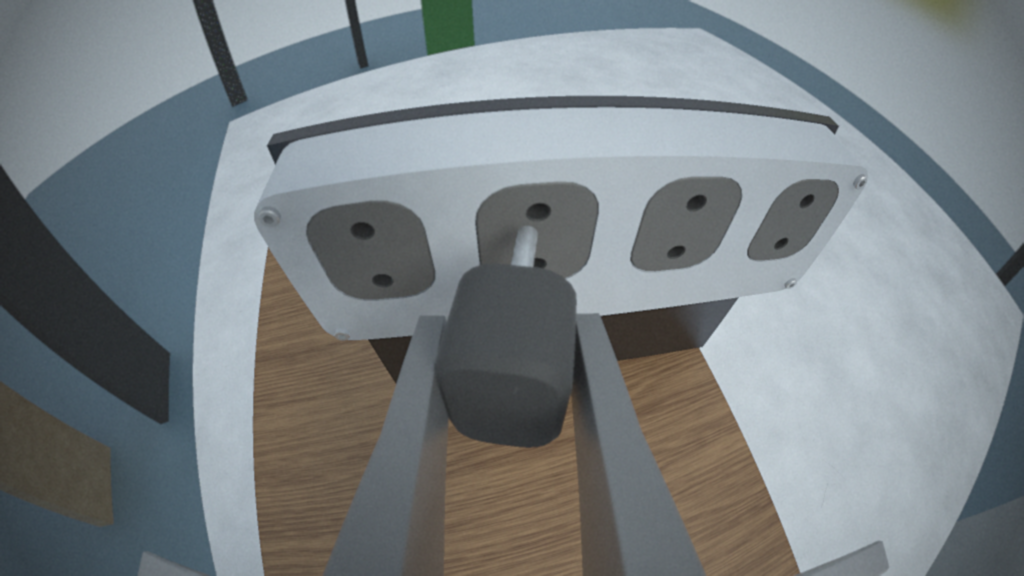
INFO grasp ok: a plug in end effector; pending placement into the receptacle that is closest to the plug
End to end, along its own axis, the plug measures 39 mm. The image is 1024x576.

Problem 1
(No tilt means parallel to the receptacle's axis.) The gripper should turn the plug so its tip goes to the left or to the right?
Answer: So the tip goes to the left.
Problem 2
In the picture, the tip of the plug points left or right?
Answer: right
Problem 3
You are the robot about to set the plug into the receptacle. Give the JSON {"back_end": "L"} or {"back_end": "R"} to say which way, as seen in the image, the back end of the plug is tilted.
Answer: {"back_end": "L"}
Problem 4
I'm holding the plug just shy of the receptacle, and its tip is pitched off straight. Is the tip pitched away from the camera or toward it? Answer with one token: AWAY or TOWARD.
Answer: AWAY
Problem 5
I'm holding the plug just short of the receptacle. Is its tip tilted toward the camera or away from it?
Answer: Away from the camera.
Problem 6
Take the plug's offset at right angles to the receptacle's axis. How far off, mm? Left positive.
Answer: 3 mm
